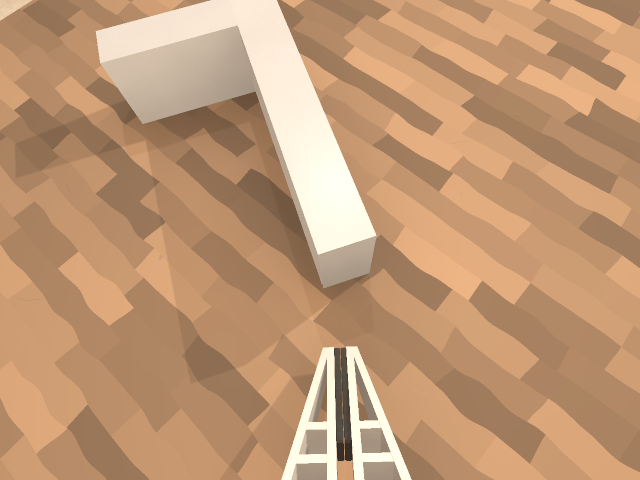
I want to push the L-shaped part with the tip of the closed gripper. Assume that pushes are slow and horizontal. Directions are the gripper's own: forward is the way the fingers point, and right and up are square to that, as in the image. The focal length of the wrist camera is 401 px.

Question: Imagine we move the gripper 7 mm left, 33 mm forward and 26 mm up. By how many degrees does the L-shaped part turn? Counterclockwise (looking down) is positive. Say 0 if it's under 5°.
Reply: 0

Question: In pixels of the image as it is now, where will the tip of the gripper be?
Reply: [316, 239]

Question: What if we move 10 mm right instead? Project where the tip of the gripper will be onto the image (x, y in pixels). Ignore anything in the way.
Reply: [372, 355]
